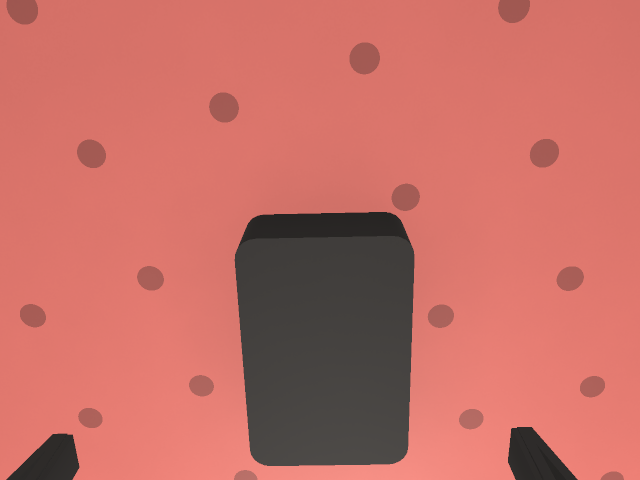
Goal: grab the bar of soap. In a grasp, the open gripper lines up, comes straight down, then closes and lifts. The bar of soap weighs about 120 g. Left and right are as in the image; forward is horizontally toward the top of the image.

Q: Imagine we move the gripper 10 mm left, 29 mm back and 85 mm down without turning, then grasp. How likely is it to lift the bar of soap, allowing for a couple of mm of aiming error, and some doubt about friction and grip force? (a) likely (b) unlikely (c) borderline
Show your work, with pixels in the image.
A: Open fingertips: [149, 365] and [411, 361]
Their height above the table: 5 mm
Way in: clear.
The fingers overlap it by 22 mm from their tips.
Width at the pads: 60 mm
Once gripped, the pads press on it about 5° from head-on.
Weight: about 120 g
Center of mass: [326, 340], 15 mm horizontally from the middle of where it's gripped
The pads can hold that.
Answer: a

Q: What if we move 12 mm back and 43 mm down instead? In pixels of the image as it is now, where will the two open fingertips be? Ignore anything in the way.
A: [137, 390] and [463, 385]

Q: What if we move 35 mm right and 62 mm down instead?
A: [251, 327] and [555, 322]
